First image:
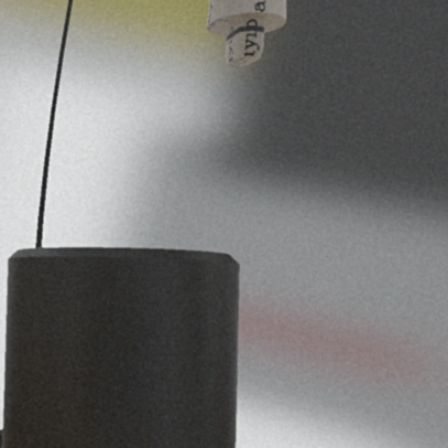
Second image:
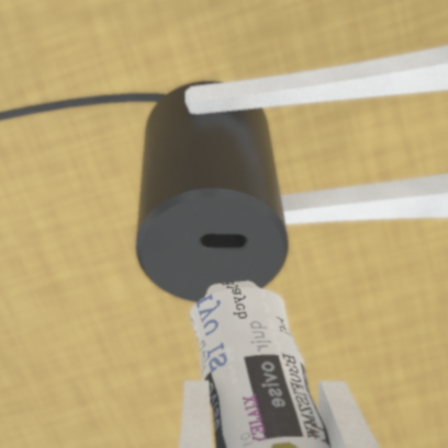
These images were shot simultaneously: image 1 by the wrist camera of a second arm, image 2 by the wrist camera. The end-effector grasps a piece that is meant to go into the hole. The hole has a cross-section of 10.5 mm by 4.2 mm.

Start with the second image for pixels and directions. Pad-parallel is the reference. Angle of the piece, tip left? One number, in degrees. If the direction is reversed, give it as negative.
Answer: +8
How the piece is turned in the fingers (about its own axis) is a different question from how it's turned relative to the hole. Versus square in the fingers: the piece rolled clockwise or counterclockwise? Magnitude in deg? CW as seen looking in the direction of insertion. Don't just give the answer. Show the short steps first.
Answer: Across its tip, its midline runs from (207, 291) to (254, 287)
Square in the fingers, that would run from (207, 291) to (254, 287)
So it's rolled about 0°
Answer: 0°
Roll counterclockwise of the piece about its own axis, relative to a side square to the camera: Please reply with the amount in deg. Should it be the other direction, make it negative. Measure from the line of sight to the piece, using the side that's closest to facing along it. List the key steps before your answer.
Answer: Across its tip, its midline runs from (207, 291) to (254, 287)
Square to the camera, that would run from (208, 295) to (254, 283)
So it's rolled about 12° clockwise
Answer: -12
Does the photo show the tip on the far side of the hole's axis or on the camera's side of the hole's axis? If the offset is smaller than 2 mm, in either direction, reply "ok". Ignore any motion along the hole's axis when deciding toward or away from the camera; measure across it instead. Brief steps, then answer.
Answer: The second image: tip at (231, 289), hole at (223, 242)
The first image: tip at (243, 61), hole at (145, 253)
Let g be the gap along the axis, d the offset away from the second image's camera, and s the offset to the right in the second image
s ≈ 0.9 mm
In the second image it looks 8.7 mm out along the axis: 0.65 g + 0.76 d = 8.7
In the first image it looks 29.9 mm out along the axis: 1.0 g + 0.01 d + 0.05 s = 29.9
Solving: g = 30.0 mm, d = -14.2 mm
Answer: camera's side
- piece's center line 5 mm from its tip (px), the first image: (245, 28)
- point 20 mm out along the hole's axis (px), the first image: (148, 122)
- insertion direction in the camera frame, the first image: [-0.03, 1.00, -0.03]
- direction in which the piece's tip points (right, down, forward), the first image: [-0.03, 0.99, 0.10]
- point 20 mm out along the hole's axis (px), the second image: (227, 305)
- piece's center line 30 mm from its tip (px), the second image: (267, 426)
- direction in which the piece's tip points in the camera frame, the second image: [-0.09, -0.59, 0.81]
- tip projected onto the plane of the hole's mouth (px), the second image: (224, 192)
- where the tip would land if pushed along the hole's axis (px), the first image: (239, 255)
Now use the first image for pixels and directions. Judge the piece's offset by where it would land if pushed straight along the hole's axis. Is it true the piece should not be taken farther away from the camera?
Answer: Yes
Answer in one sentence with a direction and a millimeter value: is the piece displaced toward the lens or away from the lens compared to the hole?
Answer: It is displaced 3.3 mm away from the lens.
